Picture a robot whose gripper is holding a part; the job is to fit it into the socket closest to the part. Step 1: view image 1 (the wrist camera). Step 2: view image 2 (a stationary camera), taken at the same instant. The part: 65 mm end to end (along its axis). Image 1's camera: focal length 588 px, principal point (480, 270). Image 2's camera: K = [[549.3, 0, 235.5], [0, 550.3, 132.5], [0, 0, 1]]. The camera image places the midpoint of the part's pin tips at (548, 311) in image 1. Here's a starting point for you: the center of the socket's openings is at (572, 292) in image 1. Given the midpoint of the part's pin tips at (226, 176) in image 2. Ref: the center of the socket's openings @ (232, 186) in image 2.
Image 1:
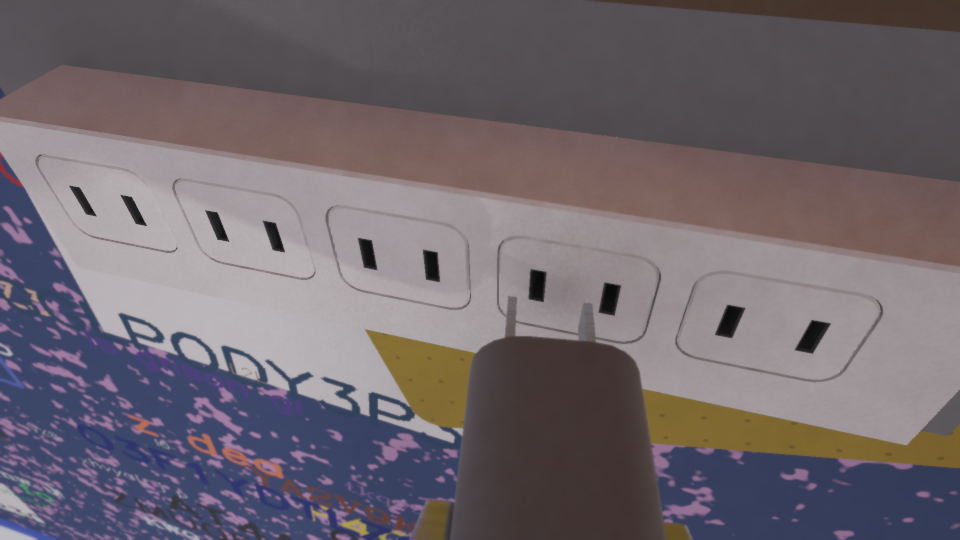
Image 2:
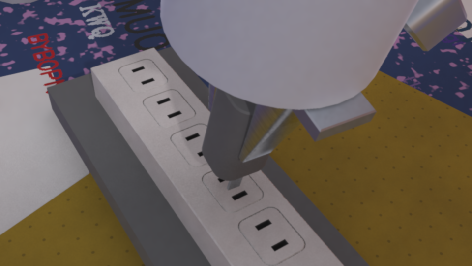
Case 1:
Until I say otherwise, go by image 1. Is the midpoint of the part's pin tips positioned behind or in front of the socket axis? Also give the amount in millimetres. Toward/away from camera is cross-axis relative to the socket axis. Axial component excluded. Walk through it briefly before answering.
Image 1: leading end at (548, 311), socket at (572, 292)
Image 2: leading end at (226, 176), socket at (232, 186)
Let g be the gap along the axis, d the offset away from image 1's camera, and s the offset to the right in image 1
s ≈ -3.4 mm
In image 1 it looks 4.1 mm out along the axis: 0.71 g + 0.7 d + 0.02 s = 4.1
In image 2 it looks 4.4 mm out along the axis: 0.64 g - 0.39 d - 0.66 s = 4.4
Solving: g = 4.3 mm, d = 1.6 mm
=> Behind, 1.6 mm
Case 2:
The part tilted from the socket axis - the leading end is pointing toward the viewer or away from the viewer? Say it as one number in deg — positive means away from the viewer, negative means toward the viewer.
+4
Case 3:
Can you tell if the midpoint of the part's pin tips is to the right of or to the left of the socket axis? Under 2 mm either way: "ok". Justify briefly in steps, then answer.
Leading end at (548, 311), socket at (572, 292)
Gap along the axis ≈ 4.4 mm
Pushed straight in, it lands at (552, 293)
Its miss has a component of 19.5 px to the left
Scale that way ≈ 5.73 px/mm
Offset = 19.5 / 5.73 = 3.4 mm
=> Left
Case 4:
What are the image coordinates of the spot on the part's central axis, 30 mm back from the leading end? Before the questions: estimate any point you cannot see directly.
(549, 469)
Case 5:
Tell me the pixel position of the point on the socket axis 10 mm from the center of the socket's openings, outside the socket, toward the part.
(563, 335)
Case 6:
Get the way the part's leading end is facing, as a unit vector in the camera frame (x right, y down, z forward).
[0.08, -0.65, 0.75]
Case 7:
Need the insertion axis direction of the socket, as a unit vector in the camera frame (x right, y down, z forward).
[0.27, -0.67, 0.69]
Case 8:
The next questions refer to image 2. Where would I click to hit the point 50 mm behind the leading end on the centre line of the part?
(248, 111)
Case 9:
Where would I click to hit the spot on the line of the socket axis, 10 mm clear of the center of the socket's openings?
(233, 172)
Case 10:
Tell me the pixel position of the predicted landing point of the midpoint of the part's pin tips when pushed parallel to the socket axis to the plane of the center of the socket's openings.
(226, 182)
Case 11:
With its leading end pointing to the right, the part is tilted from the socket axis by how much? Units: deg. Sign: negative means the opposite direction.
-9
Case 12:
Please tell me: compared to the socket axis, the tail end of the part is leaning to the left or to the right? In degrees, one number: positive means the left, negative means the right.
-9
